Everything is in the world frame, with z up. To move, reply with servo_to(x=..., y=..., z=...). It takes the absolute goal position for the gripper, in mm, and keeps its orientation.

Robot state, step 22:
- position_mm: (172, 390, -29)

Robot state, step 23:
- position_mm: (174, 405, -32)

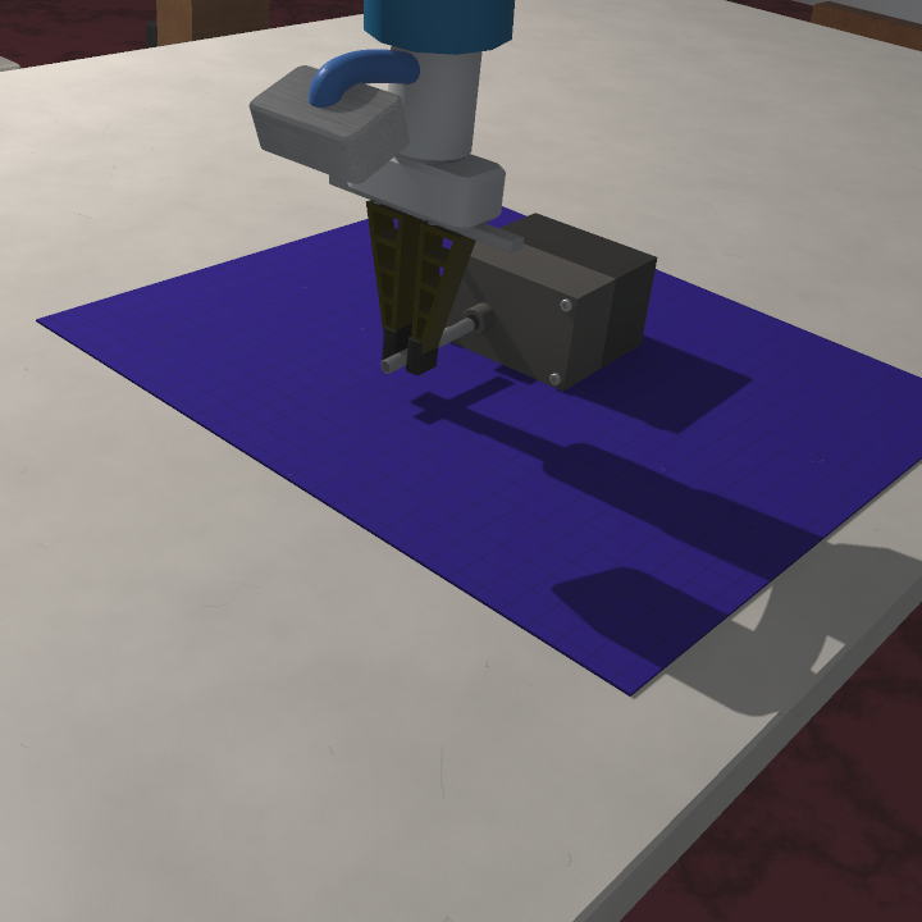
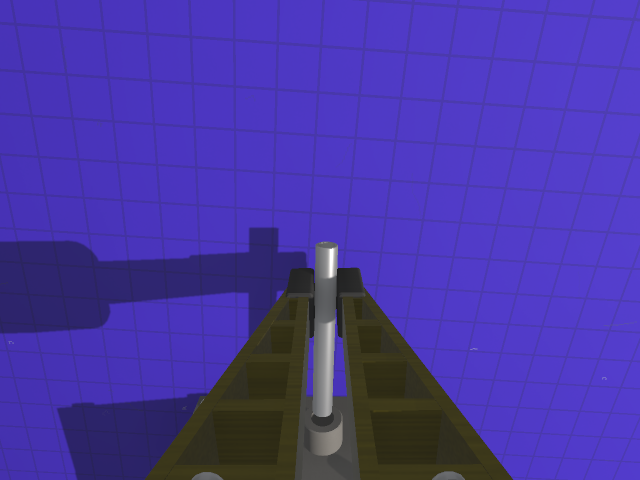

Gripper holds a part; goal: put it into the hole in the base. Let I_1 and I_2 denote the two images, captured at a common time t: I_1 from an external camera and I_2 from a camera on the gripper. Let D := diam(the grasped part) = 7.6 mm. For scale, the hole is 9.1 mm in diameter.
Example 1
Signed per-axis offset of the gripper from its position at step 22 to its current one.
(2, 15, -3)
